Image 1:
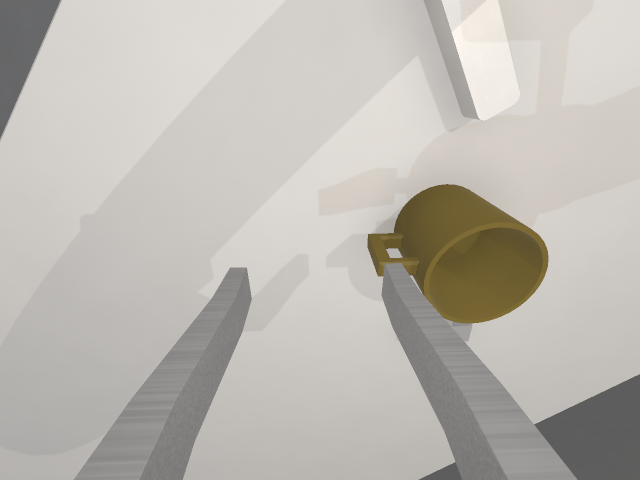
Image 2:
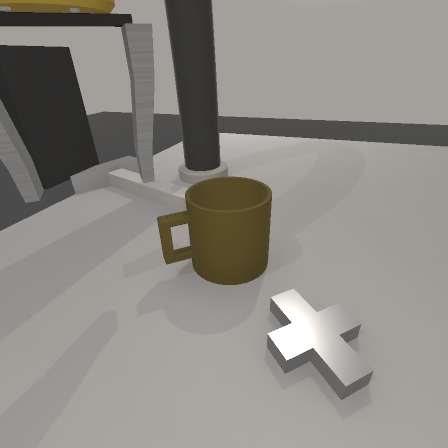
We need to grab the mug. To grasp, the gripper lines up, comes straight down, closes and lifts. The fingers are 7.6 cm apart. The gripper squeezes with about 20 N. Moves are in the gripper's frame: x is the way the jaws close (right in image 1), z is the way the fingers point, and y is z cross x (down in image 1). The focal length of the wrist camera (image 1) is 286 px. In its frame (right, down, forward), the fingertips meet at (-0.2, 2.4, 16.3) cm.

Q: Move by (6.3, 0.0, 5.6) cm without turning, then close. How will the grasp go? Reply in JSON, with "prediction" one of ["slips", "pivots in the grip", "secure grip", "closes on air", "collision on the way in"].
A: {"prediction": "secure grip"}
